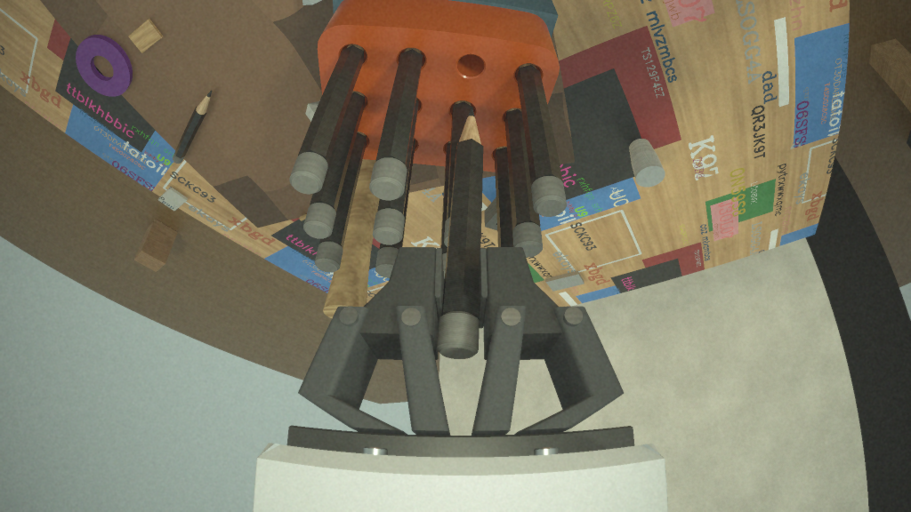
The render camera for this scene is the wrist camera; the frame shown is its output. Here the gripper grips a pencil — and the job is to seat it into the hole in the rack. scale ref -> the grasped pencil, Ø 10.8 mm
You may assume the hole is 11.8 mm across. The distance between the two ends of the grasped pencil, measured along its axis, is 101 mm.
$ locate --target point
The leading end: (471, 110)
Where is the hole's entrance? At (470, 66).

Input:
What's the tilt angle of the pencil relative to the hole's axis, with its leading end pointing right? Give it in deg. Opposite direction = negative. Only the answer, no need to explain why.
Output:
2
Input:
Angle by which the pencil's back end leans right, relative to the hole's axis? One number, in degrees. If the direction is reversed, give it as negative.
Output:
-2
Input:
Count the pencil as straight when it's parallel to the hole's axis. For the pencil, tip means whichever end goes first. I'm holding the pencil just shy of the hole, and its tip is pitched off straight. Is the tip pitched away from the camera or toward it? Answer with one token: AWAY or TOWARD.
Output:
AWAY
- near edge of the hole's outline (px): (470, 55)
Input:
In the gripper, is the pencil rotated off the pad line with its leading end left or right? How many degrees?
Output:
3 degrees right
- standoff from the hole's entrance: 22 mm
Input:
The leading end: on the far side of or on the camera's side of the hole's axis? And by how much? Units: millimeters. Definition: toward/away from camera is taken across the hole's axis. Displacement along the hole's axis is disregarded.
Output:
7 mm to the far side
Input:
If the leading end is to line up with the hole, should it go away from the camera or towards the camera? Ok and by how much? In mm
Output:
7 mm towards
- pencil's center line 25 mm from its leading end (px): (469, 150)
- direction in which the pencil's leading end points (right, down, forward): [0.06, -0.83, 0.55]
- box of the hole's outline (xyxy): [457, 55, 484, 77]
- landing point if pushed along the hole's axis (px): (471, 80)
